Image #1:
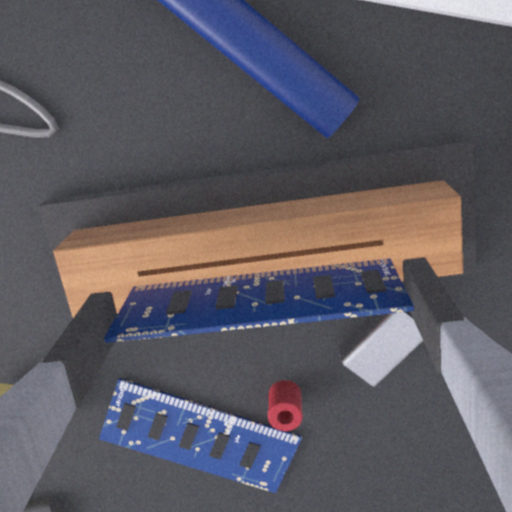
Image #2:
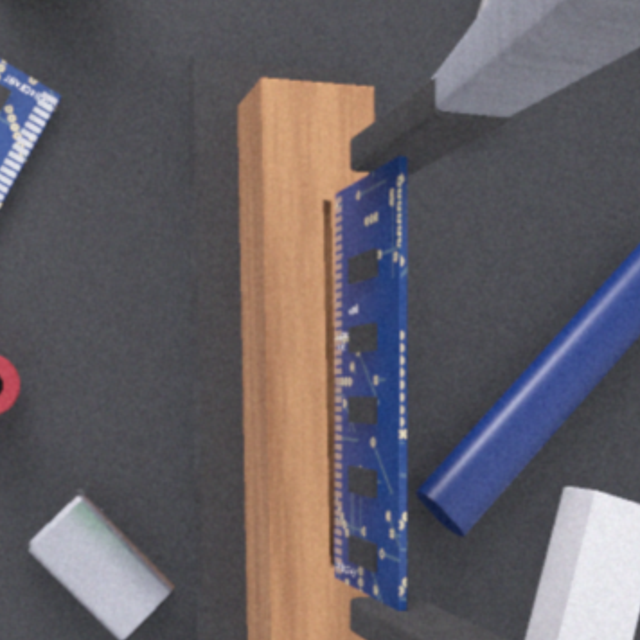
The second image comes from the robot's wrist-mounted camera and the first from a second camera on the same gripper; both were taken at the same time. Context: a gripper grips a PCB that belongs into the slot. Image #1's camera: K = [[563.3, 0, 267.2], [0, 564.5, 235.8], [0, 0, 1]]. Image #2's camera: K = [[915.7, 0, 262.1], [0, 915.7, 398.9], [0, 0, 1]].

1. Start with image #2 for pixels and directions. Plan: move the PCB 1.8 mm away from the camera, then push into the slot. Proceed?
Yes. It's already straight, so go ahead.
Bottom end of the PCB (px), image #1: (260, 274)
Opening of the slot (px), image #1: (258, 258)
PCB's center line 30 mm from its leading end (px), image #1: (257, 320)
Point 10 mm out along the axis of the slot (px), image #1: (257, 270)
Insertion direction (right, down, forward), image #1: [0.02, -0.34, 0.94]
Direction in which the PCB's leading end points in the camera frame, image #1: [0.02, -0.34, 0.94]
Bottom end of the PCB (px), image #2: (338, 385)
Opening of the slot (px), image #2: (330, 383)
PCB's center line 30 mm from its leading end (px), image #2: (397, 383)
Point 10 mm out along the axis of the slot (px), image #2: (347, 383)
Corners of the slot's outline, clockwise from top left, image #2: (323, 206), (331, 206), (338, 560), (329, 561)
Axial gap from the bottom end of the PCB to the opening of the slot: 9.2 mm
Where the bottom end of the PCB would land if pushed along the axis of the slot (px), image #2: (323, 386)
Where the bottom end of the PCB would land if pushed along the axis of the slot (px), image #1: (261, 263)
